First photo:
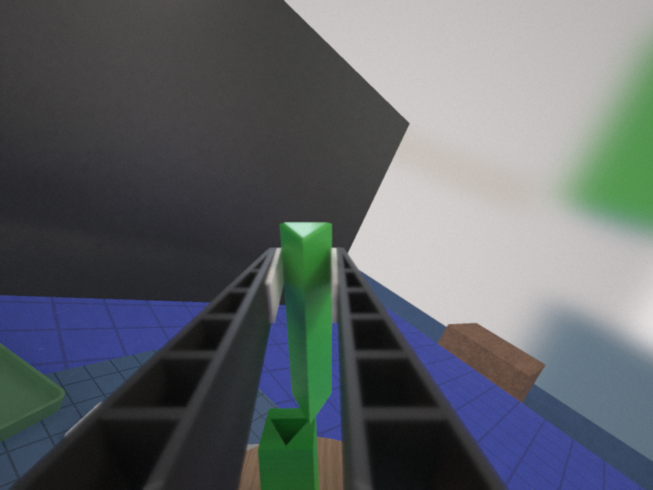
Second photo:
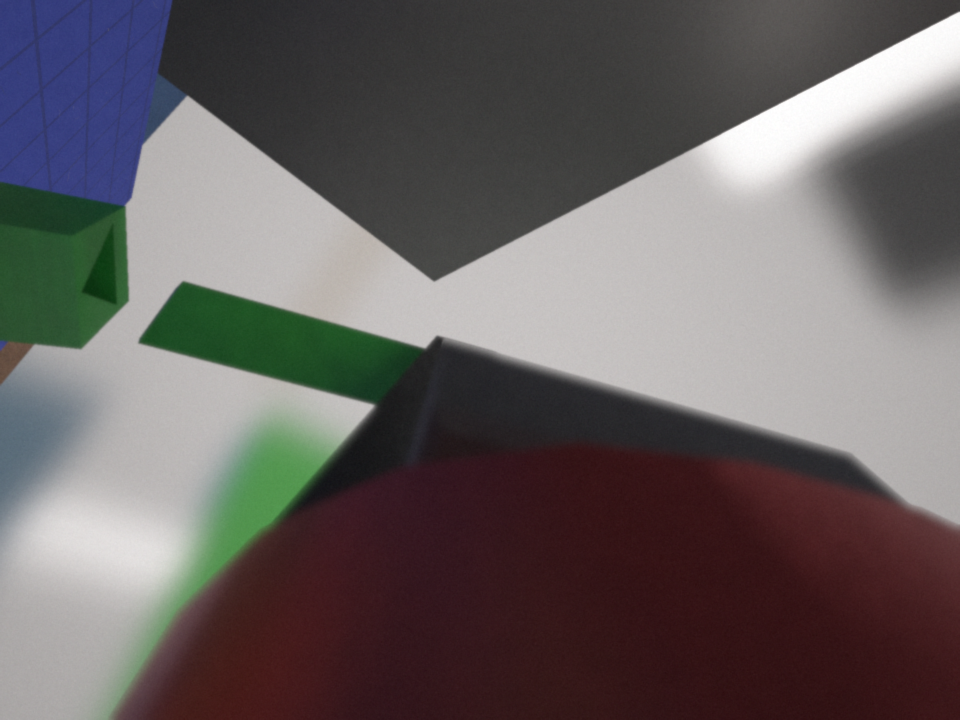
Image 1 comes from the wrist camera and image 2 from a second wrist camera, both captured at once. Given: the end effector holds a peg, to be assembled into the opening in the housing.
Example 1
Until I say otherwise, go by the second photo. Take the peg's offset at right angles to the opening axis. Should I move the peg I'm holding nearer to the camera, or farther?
I should move it nearer.
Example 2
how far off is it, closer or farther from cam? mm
farther, 4.9 mm
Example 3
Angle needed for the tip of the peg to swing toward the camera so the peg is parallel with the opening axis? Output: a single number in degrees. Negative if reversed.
13.2
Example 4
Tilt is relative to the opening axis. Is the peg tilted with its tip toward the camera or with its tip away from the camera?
It's tilted 13.2° with its tip away from the camera.
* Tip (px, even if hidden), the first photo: (311,404)
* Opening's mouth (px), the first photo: (289,426)
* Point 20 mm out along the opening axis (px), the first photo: (286,386)
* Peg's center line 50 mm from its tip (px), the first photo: (307,313)
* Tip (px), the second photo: (163,323)
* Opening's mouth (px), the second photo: (104,273)
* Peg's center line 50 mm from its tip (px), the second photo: (377,380)
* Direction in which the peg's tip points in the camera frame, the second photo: [-0.96, -0.27, -0.12]
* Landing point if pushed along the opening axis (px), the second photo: (108,316)
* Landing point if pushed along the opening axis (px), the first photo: (312,425)
